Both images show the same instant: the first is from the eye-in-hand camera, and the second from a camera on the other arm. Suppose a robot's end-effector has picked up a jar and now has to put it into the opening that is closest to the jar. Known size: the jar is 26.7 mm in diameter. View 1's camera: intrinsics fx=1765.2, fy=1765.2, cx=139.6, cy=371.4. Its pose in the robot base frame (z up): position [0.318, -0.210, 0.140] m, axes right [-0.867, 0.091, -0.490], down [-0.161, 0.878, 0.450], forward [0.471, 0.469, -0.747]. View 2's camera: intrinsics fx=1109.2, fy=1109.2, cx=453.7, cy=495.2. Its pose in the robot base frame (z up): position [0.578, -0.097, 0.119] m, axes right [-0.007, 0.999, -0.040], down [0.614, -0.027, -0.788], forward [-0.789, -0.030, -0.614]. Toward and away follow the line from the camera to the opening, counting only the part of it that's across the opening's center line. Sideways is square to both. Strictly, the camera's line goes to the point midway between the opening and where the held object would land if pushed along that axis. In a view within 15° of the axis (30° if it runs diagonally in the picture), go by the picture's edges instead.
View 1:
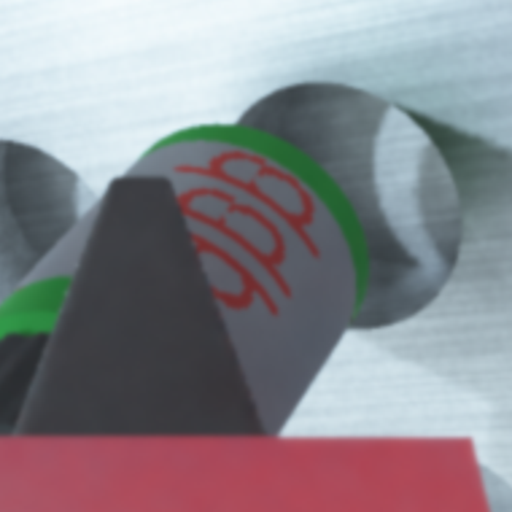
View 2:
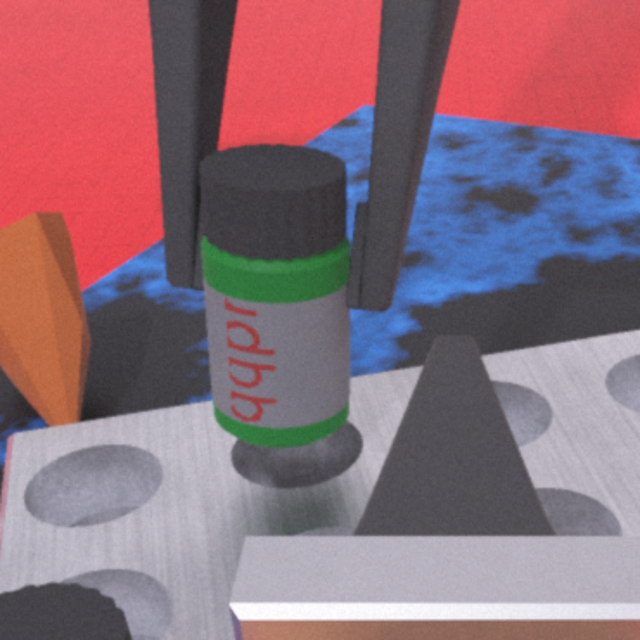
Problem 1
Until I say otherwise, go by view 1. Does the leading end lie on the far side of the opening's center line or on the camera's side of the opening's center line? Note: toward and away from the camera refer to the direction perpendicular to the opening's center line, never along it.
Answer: far side

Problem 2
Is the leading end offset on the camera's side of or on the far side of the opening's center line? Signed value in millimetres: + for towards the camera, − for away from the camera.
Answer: -2.5

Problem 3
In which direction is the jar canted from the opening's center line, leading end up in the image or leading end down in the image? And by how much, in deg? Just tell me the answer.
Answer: up, 6.3°

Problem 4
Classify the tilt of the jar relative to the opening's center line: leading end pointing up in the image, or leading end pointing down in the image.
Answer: up

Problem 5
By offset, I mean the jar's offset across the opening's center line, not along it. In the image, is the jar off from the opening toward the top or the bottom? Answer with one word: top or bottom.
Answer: top

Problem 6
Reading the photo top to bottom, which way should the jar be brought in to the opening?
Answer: Toward the bottom
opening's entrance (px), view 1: (334, 209)
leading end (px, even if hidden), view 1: (249, 235)
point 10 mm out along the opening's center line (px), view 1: (293, 248)
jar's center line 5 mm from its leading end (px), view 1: (229, 260)
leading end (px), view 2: (282, 418)
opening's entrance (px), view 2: (297, 448)
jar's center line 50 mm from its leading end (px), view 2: (273, 170)
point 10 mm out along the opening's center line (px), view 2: (290, 408)
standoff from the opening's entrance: 10.7 mm
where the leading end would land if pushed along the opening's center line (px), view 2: (289, 461)
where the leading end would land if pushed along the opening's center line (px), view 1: (294, 195)

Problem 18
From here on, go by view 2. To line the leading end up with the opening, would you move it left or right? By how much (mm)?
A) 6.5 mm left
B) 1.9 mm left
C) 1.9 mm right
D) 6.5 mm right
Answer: C

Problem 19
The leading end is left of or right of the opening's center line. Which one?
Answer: left
